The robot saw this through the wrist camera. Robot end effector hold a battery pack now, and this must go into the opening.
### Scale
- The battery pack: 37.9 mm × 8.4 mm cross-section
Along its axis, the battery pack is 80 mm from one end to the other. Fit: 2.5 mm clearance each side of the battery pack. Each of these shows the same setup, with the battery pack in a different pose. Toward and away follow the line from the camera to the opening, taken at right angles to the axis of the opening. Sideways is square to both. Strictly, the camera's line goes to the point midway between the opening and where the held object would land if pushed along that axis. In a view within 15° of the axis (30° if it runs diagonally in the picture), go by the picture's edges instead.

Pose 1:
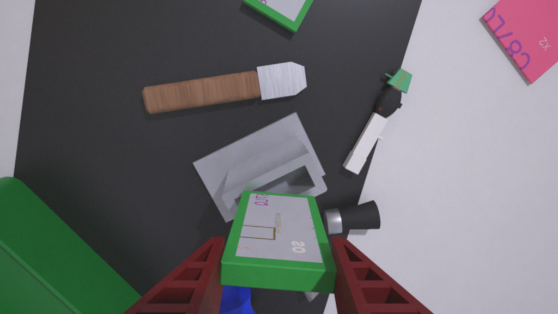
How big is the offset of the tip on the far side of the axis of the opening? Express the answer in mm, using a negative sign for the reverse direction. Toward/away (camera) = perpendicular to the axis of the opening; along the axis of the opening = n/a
3.0

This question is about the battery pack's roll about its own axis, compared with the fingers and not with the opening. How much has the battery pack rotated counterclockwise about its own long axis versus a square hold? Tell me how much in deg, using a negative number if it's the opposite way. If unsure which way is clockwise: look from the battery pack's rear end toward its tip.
-5

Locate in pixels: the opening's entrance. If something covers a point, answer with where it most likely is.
(274, 192)

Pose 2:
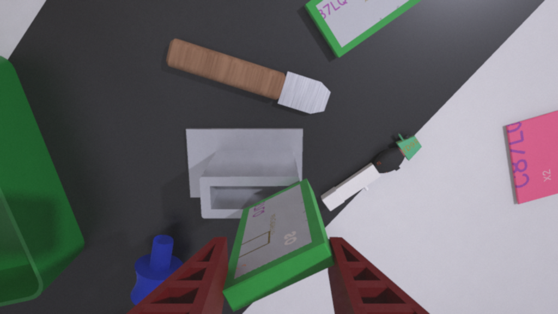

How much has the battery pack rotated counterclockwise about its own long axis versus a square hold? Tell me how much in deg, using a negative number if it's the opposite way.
27

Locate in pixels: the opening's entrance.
(250, 197)

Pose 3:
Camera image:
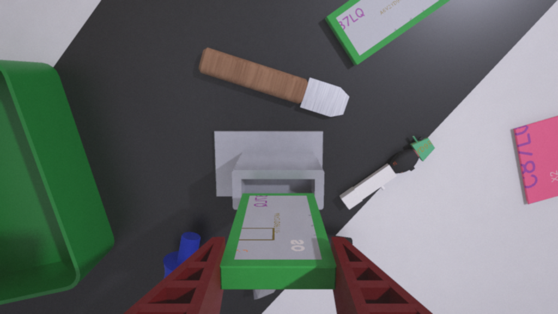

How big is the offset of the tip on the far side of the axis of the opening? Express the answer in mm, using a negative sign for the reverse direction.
0.0

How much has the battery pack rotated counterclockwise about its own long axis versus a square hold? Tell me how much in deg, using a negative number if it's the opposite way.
0

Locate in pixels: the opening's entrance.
(278, 190)

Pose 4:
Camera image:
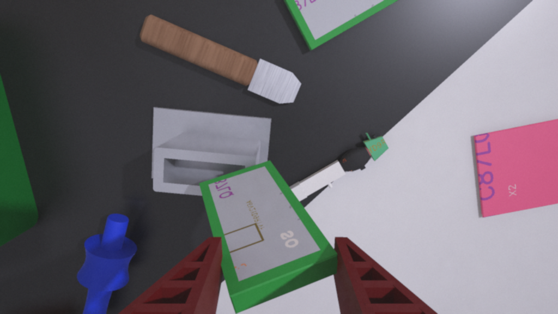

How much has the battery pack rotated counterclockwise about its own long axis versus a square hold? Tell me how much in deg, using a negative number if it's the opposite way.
11

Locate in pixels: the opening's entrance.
(204, 174)

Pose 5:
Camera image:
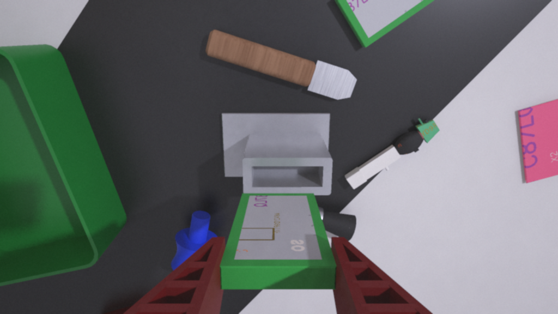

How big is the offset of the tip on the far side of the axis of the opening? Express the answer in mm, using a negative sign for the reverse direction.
2.4

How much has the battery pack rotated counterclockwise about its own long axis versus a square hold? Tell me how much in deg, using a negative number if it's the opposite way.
0

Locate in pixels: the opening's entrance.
(287, 176)

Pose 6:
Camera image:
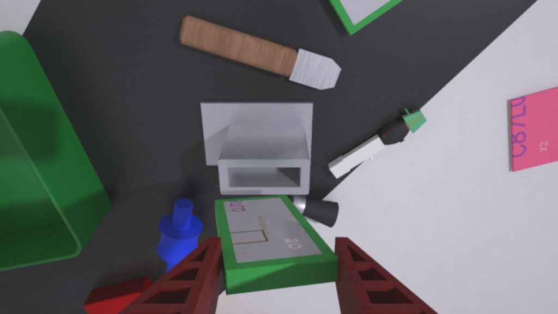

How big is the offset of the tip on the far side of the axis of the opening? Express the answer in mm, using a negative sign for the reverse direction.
2.4

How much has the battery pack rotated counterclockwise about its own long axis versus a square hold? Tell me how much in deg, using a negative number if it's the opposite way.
1

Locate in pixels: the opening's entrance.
(264, 177)
